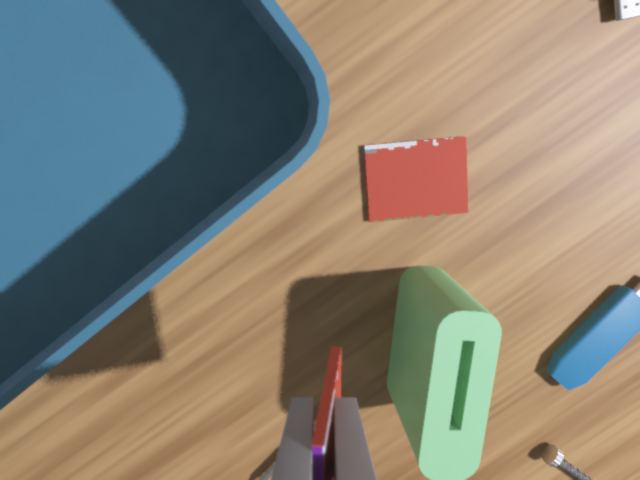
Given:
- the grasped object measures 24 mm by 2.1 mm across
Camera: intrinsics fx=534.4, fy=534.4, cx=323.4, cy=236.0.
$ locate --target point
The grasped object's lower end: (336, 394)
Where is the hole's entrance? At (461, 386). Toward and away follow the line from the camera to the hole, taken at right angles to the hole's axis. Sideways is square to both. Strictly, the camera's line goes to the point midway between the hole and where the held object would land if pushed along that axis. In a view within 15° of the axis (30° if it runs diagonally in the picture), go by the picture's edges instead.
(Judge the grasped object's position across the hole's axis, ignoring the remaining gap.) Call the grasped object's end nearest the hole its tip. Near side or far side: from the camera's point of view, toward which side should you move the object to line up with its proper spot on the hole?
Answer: Far side

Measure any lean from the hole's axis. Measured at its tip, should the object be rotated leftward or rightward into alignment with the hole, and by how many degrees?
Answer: Leftward, 12°

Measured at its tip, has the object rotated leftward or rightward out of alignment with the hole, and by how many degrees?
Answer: Rightward, 12°

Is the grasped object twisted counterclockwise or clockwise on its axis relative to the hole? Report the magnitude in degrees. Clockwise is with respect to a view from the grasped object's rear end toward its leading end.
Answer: counterclockwise, 5 deg

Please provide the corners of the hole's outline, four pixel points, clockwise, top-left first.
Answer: (462, 340), (475, 340), (461, 430), (448, 430)

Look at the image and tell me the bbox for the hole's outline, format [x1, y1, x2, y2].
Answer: [448, 340, 475, 430]

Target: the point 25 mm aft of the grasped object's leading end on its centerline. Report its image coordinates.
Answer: (323, 476)

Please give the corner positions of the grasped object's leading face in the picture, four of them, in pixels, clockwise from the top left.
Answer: (331, 346), (341, 346), (340, 440), (331, 439)

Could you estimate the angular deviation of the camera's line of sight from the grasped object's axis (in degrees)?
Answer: 34 deg

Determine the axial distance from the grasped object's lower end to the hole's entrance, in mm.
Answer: 15.0 mm

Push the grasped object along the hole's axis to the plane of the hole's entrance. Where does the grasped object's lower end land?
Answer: (330, 364)
